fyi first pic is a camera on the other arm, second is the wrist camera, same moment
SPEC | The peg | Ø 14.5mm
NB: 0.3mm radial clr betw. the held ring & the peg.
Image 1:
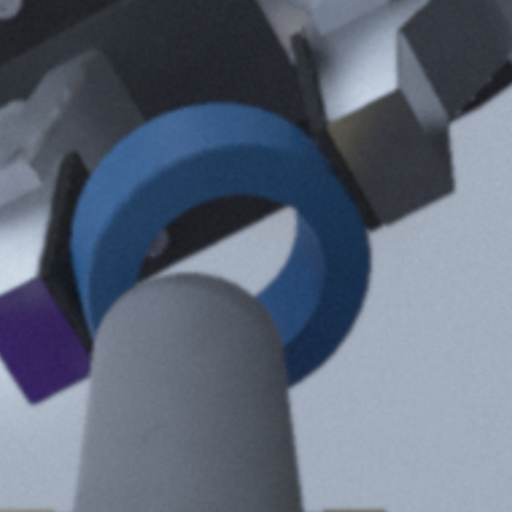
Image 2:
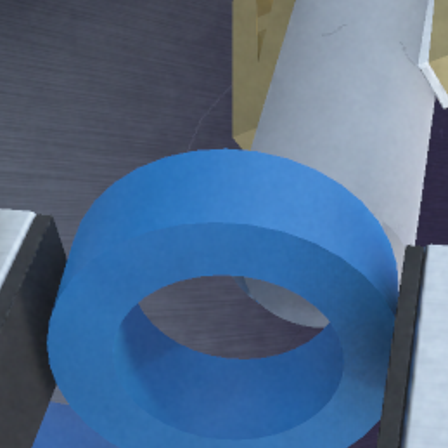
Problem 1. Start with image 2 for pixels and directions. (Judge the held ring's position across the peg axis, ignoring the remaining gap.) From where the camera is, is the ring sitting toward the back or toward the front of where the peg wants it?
front
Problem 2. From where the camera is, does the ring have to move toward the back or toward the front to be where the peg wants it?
back
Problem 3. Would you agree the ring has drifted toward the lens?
Yes
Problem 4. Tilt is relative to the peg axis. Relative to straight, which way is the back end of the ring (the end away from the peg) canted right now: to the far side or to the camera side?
Camera side
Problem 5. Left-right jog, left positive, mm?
-5 mm
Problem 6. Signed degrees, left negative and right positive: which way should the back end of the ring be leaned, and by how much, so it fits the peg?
-6°
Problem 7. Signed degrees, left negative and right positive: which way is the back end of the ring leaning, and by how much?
+6°
